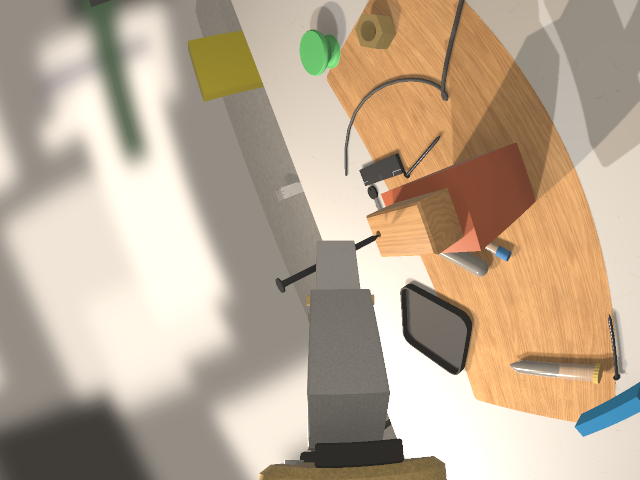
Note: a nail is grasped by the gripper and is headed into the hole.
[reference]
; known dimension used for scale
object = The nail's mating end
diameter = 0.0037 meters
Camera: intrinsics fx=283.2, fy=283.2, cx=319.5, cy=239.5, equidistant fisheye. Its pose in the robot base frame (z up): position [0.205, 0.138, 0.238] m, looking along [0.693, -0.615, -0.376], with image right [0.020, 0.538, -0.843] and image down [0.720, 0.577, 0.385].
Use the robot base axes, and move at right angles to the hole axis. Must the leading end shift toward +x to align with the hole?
Yes
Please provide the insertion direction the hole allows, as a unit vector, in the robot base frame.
[0.00, 0.00, -1.00]
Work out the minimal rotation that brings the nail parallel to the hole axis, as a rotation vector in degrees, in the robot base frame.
[5, 6, 0]
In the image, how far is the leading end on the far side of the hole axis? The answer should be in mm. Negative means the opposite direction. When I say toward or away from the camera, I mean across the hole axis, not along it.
-10
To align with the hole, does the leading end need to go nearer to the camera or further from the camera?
Further
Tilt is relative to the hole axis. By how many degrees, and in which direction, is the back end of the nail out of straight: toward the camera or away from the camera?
7°, toward the camera
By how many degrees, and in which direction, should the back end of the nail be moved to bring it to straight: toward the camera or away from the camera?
7°, away from the camera
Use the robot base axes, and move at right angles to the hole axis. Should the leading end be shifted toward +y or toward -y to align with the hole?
-y
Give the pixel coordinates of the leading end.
(379, 235)
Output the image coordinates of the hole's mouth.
(378, 233)
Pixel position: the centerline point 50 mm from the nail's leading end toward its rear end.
(317, 266)
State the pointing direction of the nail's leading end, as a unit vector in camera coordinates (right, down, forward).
[0.79, -0.36, 0.49]
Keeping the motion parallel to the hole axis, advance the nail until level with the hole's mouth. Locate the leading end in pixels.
(386, 231)
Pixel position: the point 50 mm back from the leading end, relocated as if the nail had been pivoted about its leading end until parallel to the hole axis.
(313, 268)
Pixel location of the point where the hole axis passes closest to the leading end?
(371, 237)
